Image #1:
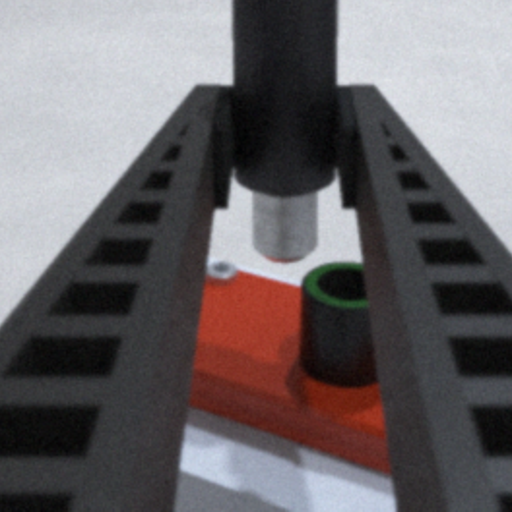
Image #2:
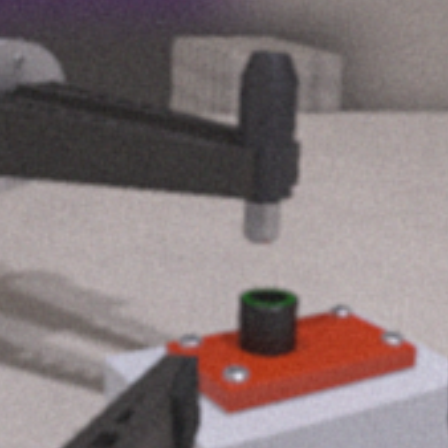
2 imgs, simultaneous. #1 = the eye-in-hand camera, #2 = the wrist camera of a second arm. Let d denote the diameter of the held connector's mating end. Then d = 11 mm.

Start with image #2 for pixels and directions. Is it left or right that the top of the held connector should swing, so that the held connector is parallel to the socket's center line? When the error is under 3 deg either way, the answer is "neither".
neither

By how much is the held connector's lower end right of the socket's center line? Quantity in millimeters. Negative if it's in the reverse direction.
-2.9

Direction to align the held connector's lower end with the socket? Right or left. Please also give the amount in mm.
Right, 2.9 mm

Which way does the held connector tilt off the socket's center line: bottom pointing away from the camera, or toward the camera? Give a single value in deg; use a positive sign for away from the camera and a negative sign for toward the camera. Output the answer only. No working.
-1.3

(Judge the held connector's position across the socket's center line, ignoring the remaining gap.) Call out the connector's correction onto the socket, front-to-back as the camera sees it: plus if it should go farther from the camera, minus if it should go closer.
-15.8 mm

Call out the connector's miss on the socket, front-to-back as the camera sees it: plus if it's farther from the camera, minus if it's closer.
+15.8 mm
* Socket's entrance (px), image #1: (348, 284)
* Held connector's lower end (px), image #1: (285, 251)
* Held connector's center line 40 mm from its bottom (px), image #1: (285, 22)
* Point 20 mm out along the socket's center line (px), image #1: (353, 180)
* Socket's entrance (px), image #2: (268, 296)
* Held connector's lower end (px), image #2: (260, 240)
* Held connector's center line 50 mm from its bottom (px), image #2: (270, 71)
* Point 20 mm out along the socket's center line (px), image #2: (271, 228)
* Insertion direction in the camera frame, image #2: [-0.05, 0.97, 0.25]
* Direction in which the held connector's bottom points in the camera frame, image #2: [-0.07, 0.97, 0.23]
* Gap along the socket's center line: 11.8 mm
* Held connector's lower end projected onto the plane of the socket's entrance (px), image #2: (259, 278)
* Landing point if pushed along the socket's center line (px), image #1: (283, 315)
